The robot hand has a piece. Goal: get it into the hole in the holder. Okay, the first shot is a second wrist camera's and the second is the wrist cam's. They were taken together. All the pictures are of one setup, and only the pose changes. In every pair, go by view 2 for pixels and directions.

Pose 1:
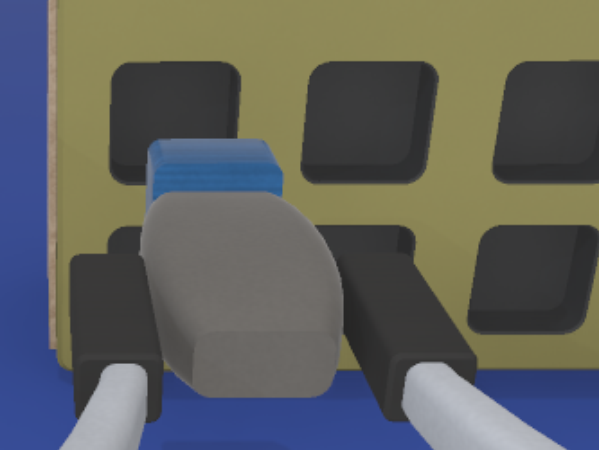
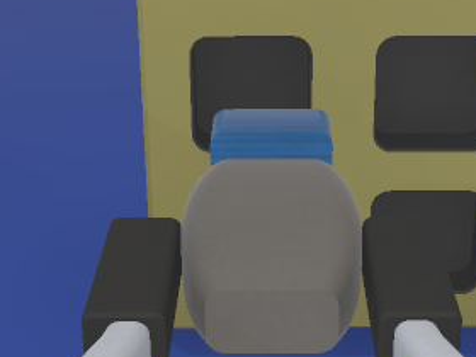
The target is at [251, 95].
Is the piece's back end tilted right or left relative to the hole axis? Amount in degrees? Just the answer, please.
0 degrees
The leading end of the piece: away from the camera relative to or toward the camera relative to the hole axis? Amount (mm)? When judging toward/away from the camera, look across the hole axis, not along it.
Away, 5.5 mm
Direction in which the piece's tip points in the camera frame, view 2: [-0.01, -0.43, 0.90]

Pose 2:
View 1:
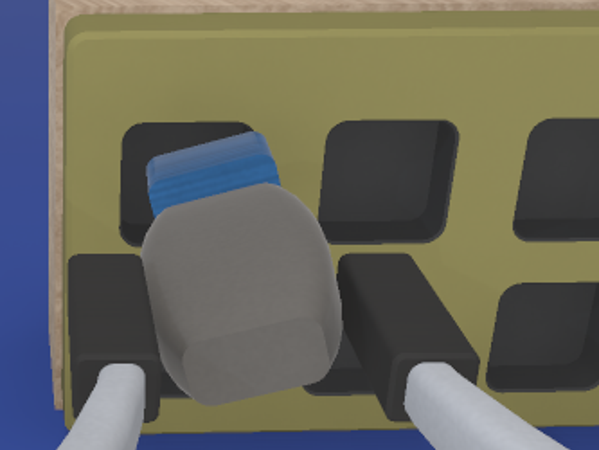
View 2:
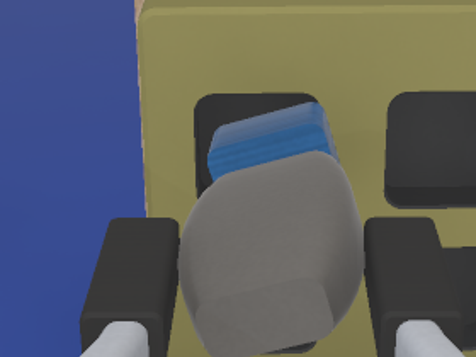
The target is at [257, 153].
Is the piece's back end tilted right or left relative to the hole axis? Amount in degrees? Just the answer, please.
Left, 4 degrees
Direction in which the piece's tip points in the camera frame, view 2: [0.04, -0.42, 0.91]

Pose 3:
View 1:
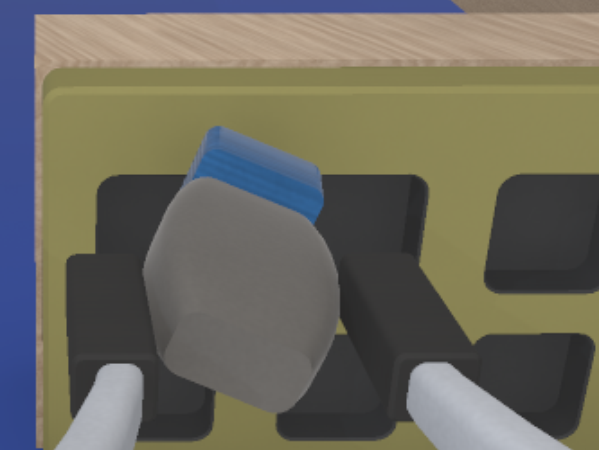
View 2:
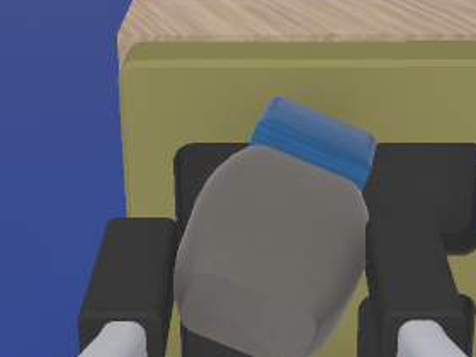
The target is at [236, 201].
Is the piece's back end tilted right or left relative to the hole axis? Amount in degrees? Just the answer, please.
Left, 9 degrees
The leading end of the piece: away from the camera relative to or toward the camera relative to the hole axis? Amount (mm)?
Toward, 9.1 mm
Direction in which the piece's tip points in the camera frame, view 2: [0.15, -0.42, 0.89]

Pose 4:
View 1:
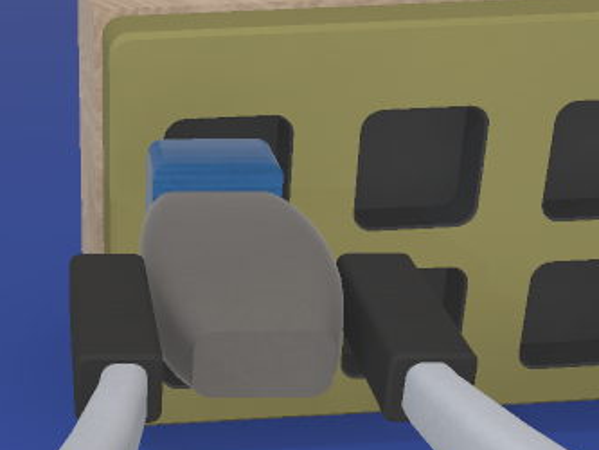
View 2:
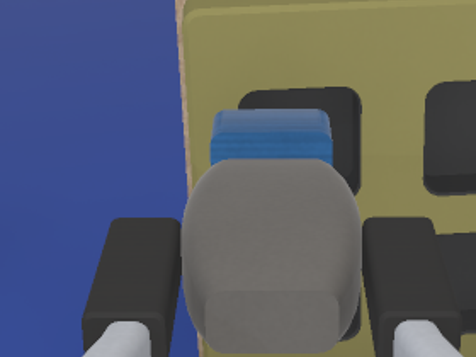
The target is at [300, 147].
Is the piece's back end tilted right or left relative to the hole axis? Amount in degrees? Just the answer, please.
Left, 3 degrees
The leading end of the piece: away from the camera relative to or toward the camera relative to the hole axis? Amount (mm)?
Toward, 2.6 mm
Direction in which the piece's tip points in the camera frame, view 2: [-0.01, -0.43, 0.90]

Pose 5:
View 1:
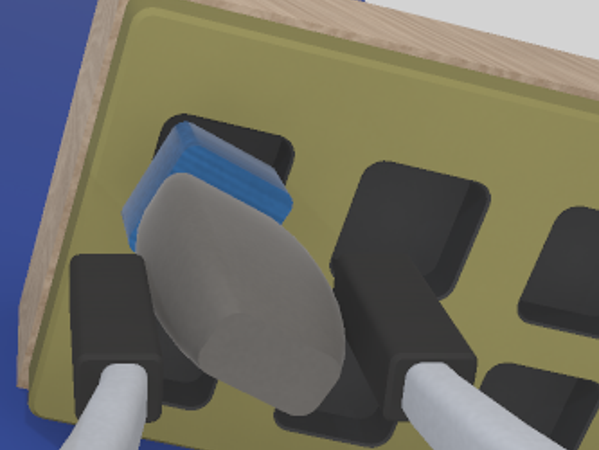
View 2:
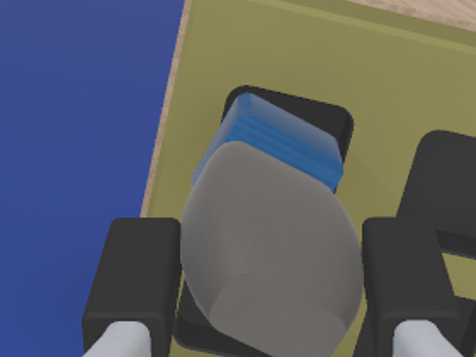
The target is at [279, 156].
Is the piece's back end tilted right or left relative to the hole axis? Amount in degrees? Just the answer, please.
Right, 2 degrees
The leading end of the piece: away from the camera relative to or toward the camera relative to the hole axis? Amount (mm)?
Away, 0.6 mm
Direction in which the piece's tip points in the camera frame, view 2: [-0.04, -0.43, 0.90]

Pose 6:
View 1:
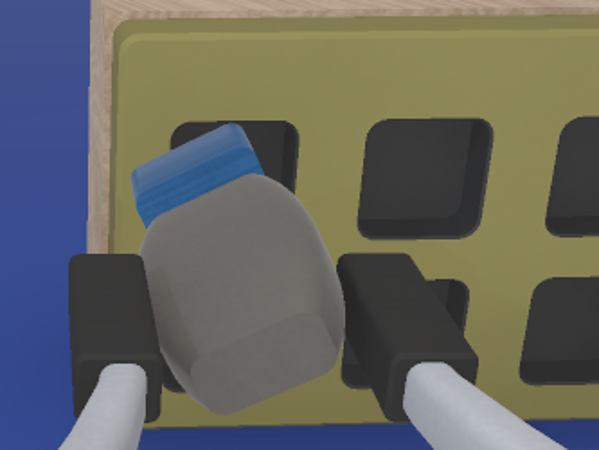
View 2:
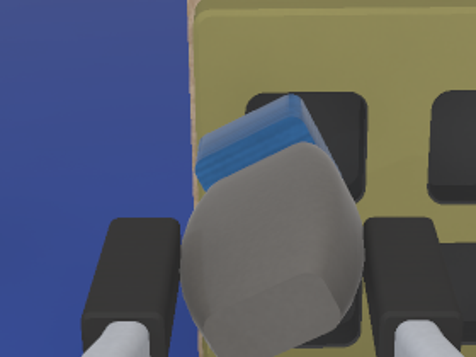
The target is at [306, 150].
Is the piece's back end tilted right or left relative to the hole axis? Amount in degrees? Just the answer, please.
Left, 2 degrees
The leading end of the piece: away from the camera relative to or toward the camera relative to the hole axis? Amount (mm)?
Toward, 3.3 mm
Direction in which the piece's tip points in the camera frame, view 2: [-0.01, -0.43, 0.90]
